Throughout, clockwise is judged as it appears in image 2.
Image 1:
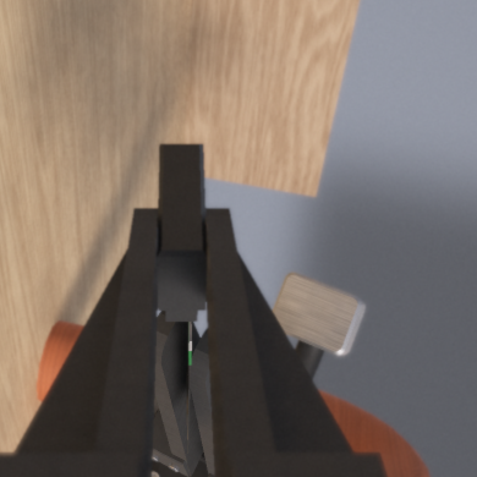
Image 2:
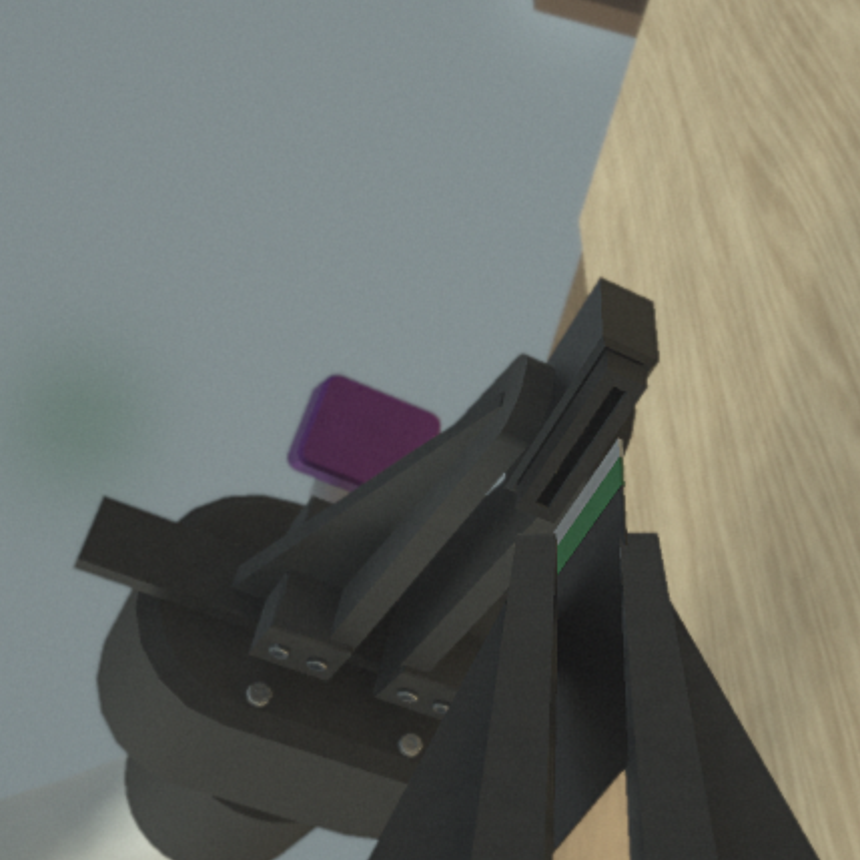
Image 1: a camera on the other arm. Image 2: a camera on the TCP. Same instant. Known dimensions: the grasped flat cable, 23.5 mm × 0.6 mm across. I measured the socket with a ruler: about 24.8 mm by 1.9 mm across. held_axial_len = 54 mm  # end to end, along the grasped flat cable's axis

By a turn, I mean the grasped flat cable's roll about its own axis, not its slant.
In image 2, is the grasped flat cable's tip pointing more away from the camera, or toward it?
Away
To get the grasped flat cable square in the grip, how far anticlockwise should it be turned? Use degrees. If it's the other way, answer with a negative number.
+29
